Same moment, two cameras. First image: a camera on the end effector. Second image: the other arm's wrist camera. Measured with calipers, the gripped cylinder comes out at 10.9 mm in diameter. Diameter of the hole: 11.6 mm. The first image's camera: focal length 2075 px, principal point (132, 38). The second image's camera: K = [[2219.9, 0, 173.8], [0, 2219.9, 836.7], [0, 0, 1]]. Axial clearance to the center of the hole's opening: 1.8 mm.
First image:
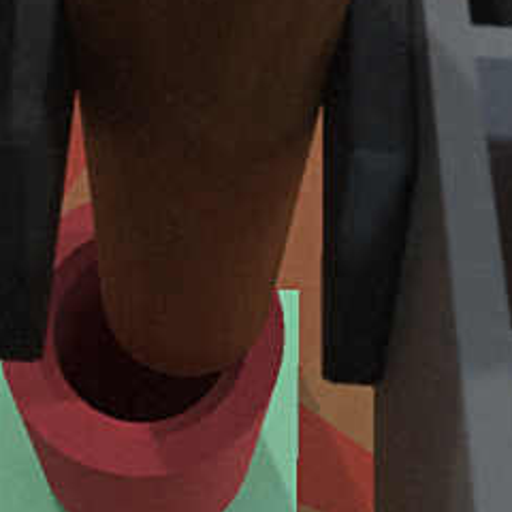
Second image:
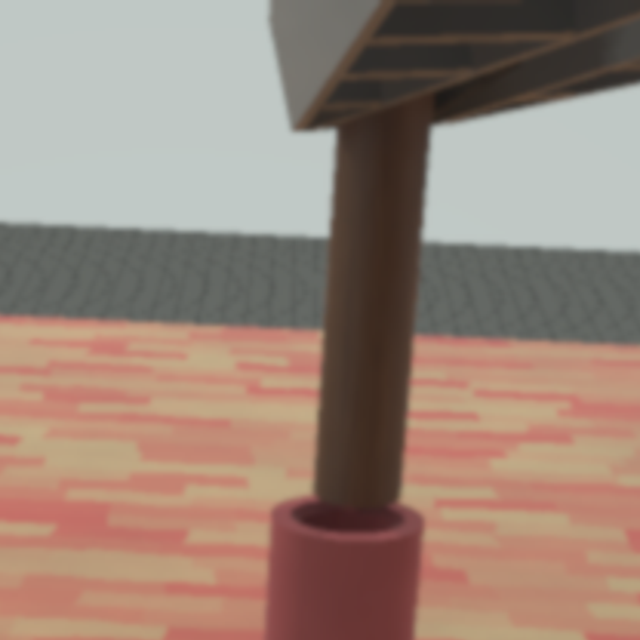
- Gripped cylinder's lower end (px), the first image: (186, 292)
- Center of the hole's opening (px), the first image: (141, 330)
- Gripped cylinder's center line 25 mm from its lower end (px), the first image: (193, 193)
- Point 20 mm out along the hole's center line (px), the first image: (138, 262)
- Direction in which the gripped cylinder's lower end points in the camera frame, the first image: [0.01, 0.33, 0.95]
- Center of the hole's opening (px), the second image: (347, 516)
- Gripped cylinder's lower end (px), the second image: (356, 494)
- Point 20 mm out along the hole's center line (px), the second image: (359, 351)
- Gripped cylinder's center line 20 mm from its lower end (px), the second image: (368, 330)
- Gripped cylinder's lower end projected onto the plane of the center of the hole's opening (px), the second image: (355, 508)
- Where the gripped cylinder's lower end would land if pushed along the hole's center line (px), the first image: (186, 298)

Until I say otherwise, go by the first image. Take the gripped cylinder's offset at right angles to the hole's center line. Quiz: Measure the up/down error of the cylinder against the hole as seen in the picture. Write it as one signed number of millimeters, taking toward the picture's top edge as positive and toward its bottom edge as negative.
+2.1 mm

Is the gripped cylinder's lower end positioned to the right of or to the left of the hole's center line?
Right

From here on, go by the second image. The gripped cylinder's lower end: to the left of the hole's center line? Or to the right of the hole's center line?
Right

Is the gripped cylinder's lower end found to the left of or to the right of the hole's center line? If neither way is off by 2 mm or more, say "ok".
ok
